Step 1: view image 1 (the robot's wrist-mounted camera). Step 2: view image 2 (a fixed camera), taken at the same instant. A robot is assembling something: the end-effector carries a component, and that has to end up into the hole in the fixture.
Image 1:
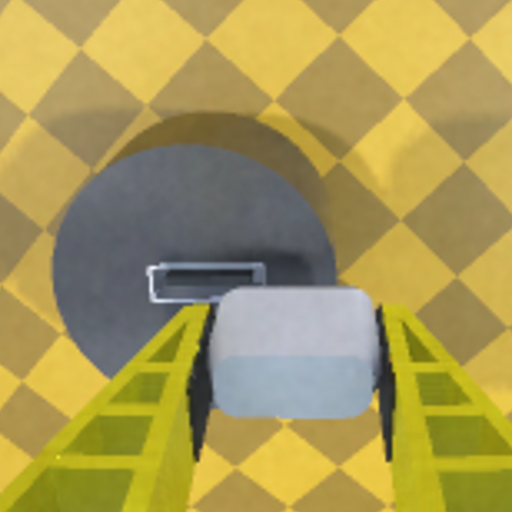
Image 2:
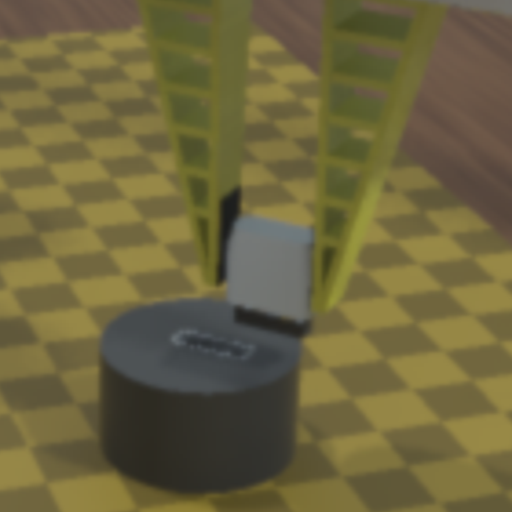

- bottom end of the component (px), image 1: (297, 300)
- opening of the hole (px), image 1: (207, 282)
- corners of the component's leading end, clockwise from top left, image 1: (238, 285), (356, 285), (355, 316), (239, 316)
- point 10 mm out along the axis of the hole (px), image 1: (199, 307)
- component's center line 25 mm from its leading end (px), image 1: (293, 379)
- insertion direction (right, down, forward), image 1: [0.00, -0.50, 0.87]
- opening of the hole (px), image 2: (212, 344)
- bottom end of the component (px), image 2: (272, 327)
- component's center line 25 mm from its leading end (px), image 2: (277, 237)
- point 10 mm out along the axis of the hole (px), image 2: (213, 309)
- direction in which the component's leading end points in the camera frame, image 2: [-0.02, 0.92, 0.39]
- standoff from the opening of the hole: 8.9 mm
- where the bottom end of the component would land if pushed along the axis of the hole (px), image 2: (271, 358)
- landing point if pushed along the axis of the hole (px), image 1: (298, 279)
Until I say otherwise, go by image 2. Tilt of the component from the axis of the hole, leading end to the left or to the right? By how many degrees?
0°
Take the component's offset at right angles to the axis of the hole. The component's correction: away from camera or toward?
Away from the camera.
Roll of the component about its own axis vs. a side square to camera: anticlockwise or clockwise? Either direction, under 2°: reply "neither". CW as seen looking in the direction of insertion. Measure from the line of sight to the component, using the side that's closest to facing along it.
clockwise
